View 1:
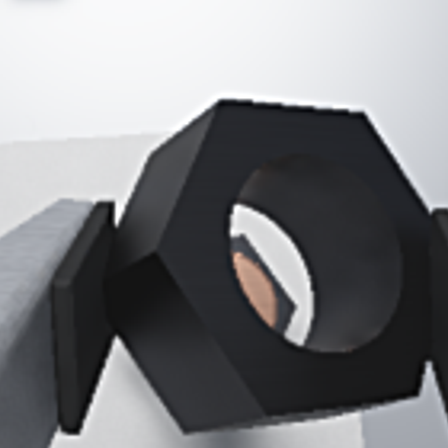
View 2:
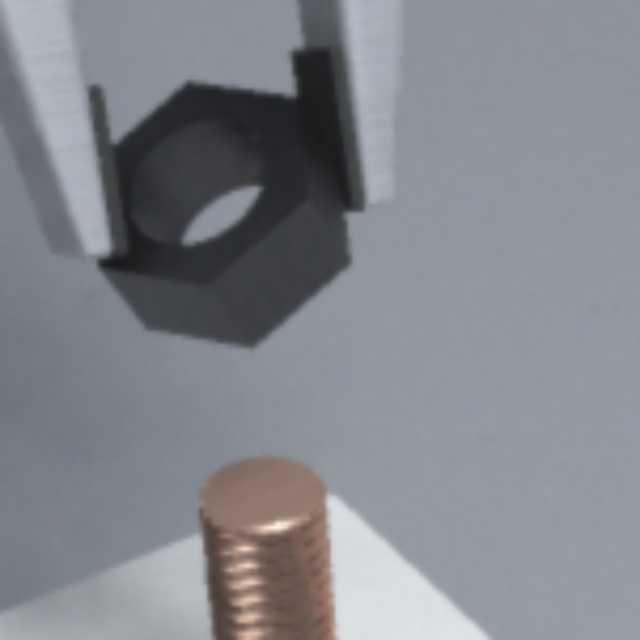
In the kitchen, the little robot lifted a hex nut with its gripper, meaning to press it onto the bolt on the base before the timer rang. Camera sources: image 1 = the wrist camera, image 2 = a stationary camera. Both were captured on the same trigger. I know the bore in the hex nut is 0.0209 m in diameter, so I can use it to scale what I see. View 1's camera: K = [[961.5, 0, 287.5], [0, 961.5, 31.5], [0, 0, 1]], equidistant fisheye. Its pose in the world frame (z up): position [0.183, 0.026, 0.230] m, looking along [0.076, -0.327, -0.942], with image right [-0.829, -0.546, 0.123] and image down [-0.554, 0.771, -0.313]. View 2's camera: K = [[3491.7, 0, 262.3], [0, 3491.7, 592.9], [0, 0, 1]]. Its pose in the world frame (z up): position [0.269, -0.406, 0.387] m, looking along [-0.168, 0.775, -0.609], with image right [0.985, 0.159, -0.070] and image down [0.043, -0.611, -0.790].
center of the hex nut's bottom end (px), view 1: (236, 289)
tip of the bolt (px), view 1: (217, 308)
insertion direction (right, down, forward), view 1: [-0.12, 0.31, 0.94]
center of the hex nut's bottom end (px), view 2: (243, 246)
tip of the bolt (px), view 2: (261, 491)
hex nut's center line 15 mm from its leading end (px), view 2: (202, 189)
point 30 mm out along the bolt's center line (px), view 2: (247, 326)
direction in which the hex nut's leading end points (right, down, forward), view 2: [0.38, 0.46, 0.80]
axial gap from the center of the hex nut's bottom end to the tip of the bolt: 0.0442 m
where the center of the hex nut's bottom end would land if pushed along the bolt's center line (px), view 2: (265, 493)
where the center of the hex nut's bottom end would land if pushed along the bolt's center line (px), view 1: (216, 303)

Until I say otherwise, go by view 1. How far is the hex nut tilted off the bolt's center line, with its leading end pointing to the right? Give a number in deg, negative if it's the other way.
-26

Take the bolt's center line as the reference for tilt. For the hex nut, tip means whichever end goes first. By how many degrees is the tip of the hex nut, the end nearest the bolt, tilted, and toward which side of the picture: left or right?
26° to the left

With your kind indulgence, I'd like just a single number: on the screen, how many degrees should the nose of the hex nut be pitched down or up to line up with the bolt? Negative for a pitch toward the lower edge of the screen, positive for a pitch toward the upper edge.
+11°

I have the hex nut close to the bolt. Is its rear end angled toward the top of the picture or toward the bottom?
Top

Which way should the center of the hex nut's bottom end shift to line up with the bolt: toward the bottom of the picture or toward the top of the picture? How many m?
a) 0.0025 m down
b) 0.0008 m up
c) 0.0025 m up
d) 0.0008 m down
d

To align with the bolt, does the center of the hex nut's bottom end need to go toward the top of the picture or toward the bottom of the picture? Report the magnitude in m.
down, 0.0008 m

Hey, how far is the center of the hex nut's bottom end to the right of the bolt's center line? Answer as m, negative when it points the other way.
-0.0002
